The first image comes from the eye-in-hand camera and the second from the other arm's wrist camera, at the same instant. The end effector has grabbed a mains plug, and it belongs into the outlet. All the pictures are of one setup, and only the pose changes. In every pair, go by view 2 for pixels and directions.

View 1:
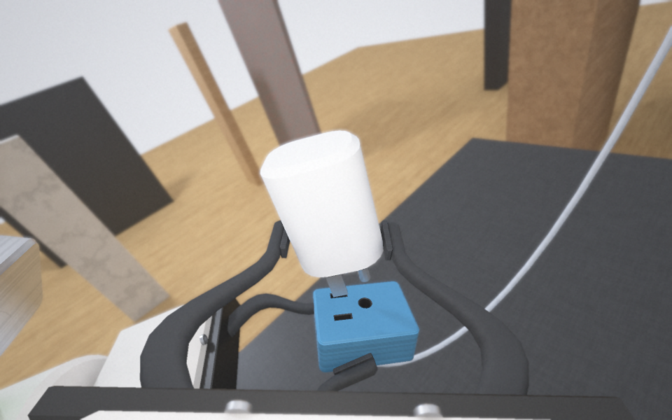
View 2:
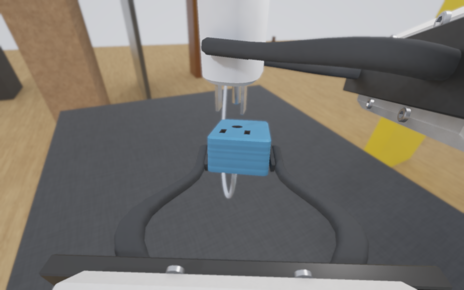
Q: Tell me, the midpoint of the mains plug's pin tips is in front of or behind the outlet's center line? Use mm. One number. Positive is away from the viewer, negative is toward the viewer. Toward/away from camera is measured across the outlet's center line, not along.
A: +0.1

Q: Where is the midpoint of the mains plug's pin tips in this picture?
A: [233, 107]

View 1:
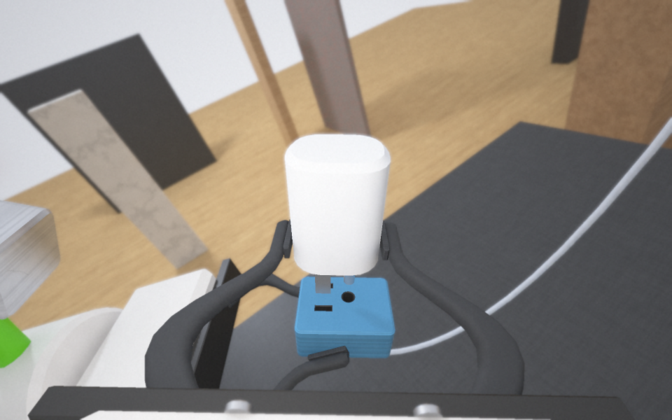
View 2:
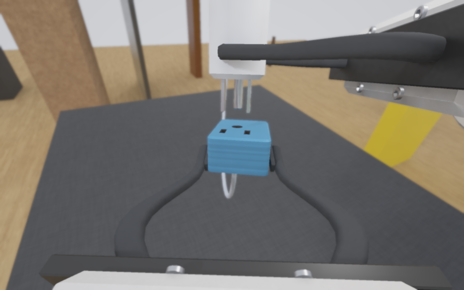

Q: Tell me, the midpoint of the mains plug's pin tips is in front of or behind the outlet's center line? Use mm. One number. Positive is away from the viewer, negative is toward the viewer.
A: 0.0

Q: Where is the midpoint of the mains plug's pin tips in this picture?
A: [236, 110]

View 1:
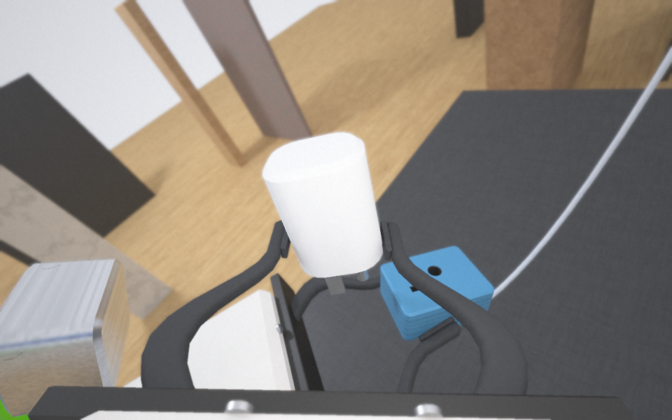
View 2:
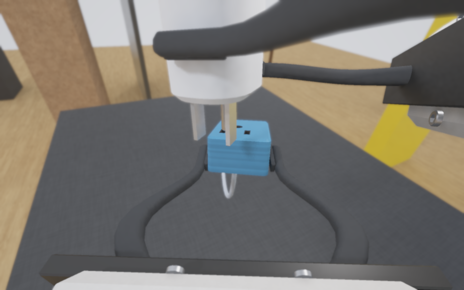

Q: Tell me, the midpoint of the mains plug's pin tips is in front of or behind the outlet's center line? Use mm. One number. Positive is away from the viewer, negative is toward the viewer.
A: -33.4

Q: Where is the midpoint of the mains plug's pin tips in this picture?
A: [221, 135]
